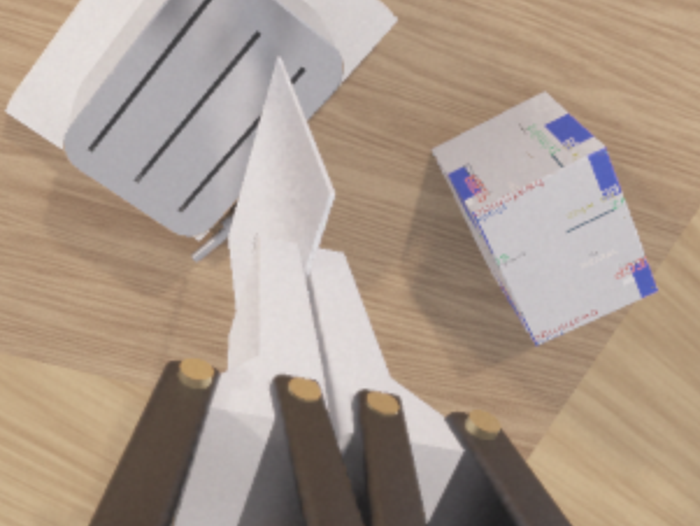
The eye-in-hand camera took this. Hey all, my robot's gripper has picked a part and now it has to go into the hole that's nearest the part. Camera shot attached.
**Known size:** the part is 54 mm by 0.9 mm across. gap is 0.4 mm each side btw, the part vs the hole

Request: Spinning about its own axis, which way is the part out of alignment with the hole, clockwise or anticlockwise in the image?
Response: It's out anticlockwise.
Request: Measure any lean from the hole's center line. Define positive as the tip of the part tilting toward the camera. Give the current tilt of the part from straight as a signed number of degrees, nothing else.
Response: -2
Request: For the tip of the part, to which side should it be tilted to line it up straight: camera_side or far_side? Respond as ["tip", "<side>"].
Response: ["tip", "camera_side"]
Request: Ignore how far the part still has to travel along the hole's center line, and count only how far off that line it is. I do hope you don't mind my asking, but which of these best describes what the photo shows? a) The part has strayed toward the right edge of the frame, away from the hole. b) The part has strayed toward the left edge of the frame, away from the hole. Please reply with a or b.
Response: a
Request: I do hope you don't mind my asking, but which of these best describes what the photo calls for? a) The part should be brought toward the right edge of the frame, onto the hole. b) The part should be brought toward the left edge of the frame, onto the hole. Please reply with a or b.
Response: b
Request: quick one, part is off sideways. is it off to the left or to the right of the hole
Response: to the right
